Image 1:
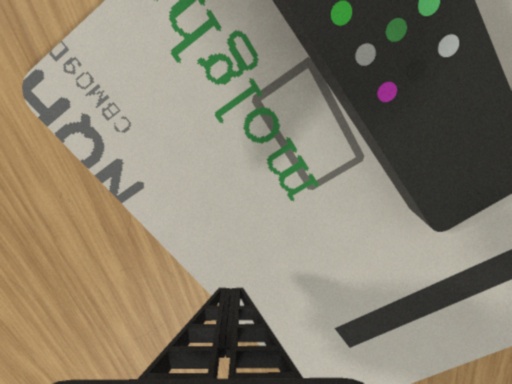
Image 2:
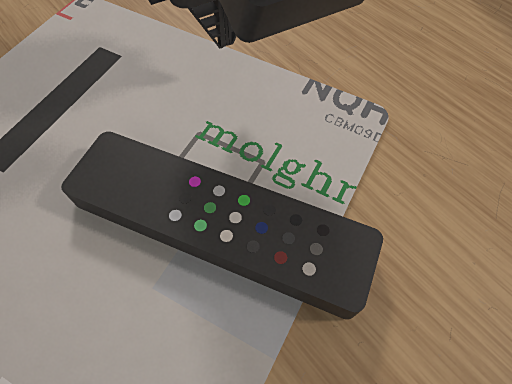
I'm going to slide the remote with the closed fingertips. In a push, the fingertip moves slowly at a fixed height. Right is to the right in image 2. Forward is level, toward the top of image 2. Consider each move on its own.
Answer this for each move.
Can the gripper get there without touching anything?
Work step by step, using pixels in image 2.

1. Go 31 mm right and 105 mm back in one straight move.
Path of the gripper's tip: (224, 44) to (274, 175)
Height above the table: 37 mm to 37 mm
Nothing is in the way.
Answer: Yes.

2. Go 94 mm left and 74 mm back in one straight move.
Path of the gripper's tip: (224, 44) to (60, 130)
Height above the table: 37 mm to 37 mm
Nothing is in the way.
Answer: Yes.
